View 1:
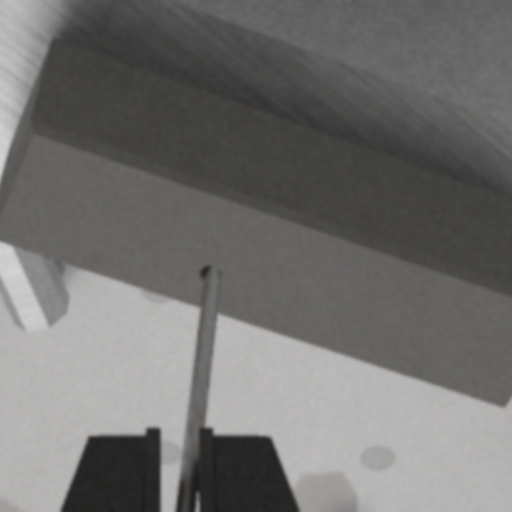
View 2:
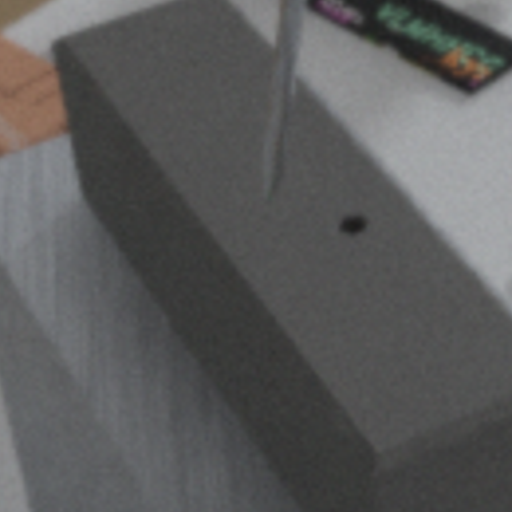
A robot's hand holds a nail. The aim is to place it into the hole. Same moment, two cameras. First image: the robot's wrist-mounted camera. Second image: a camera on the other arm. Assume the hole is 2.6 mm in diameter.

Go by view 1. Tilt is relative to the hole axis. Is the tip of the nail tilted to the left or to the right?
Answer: The tip is tilted to the right.

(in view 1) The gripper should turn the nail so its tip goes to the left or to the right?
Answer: So the tip goes to the left.

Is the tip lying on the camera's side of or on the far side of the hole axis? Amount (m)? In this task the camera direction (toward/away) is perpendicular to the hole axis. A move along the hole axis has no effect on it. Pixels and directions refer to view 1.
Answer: 0.0096 m to the camera's side

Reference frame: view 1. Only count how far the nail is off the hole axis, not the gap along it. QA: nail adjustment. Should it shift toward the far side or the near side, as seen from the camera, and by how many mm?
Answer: Far side, 9.6 mm

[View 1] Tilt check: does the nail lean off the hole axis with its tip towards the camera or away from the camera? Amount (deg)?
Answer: 12 degrees towards

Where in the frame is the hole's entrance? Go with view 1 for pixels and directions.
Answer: (210, 273)

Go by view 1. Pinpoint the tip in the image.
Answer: (214, 261)

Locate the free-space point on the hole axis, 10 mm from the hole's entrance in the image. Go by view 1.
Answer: (209, 329)

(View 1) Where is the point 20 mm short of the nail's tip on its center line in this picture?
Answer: (196, 413)

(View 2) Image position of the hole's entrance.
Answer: (352, 224)

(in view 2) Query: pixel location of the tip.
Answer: (268, 201)

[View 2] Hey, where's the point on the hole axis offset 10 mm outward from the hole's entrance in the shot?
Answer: (343, 140)

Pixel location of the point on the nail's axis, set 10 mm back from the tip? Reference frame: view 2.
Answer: (280, 106)

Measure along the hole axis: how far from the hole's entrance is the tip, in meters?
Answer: 0.0088 m

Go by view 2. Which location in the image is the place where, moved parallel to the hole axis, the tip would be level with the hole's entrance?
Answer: (278, 275)

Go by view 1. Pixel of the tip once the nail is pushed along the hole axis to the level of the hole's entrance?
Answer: (215, 215)

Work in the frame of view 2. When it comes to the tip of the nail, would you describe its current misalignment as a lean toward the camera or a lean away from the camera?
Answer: Toward

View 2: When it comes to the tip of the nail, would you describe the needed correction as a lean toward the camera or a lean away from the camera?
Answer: Away
